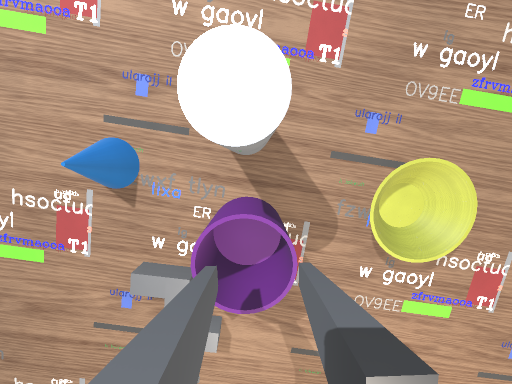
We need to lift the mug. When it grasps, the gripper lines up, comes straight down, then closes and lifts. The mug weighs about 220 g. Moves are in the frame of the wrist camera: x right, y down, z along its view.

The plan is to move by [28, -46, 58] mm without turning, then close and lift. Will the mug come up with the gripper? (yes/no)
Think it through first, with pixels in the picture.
Open fingertips: [258, 202] and [315, 200]
Their height above the table: 46 mm
Way in: a finger hits the mug at [252, 214].
Answer: no

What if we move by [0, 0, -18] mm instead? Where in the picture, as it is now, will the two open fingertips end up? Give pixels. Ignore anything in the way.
[211, 289] and [305, 286]

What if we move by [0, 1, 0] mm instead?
[217, 277] and [298, 274]

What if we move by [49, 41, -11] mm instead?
[295, 353] and [384, 349]

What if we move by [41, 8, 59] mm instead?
[272, 259] and [329, 257]
